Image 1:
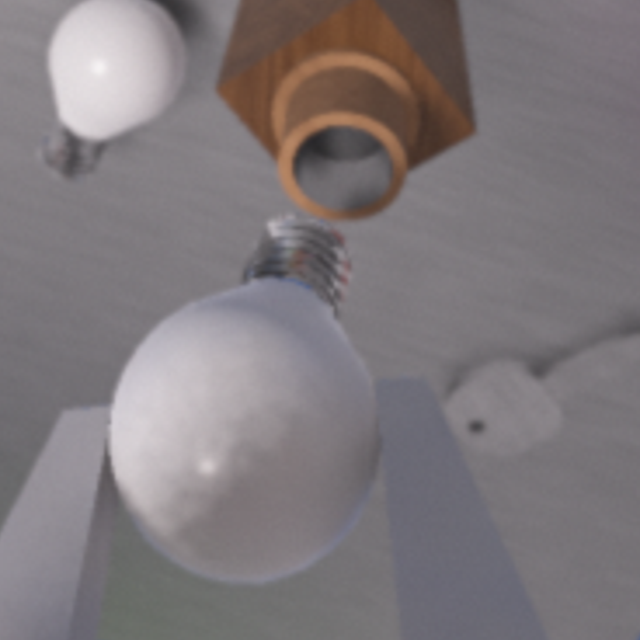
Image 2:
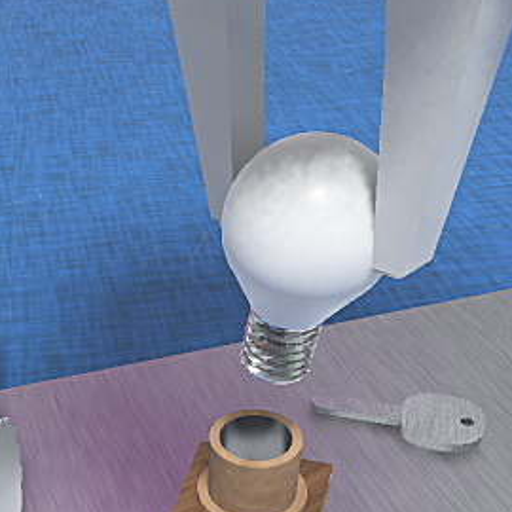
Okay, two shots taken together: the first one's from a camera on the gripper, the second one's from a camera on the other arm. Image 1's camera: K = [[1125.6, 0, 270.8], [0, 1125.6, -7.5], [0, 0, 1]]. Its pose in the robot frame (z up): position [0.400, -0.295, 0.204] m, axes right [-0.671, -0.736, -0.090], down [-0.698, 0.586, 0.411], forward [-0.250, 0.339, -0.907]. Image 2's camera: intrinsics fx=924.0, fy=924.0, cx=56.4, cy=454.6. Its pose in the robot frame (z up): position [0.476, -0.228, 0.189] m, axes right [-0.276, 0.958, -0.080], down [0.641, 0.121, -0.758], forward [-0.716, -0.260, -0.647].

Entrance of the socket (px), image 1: (342, 168)
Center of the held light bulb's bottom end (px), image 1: (305, 253)
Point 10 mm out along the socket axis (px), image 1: (339, 212)
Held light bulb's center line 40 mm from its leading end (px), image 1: (208, 543)
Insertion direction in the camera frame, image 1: [0.09, -0.41, 0.91]
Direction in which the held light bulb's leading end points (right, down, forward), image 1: [0.24, -0.43, 0.87]
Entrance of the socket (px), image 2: (255, 437)
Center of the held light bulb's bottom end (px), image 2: (274, 362)
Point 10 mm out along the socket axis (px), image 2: (259, 394)
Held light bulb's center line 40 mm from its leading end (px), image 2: (330, 145)
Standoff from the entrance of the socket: 19.4 mm
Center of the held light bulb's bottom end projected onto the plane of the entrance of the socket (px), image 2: (266, 448)
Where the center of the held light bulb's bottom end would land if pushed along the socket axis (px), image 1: (314, 163)

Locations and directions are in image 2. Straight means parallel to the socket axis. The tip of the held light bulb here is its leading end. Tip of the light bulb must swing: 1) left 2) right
2

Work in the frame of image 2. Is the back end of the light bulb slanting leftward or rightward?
It slants rightward.

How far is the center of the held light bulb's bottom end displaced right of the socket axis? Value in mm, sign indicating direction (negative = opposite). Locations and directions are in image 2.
2.1

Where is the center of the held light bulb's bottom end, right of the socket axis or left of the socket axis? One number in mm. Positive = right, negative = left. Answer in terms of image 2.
2.1

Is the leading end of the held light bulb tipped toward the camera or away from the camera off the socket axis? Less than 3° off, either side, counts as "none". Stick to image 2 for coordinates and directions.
Away

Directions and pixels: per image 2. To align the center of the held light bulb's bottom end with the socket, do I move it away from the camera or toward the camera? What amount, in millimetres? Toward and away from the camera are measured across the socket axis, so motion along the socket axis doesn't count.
Away, 3.1 mm

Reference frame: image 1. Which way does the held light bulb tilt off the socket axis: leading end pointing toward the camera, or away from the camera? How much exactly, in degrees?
Toward, 2°
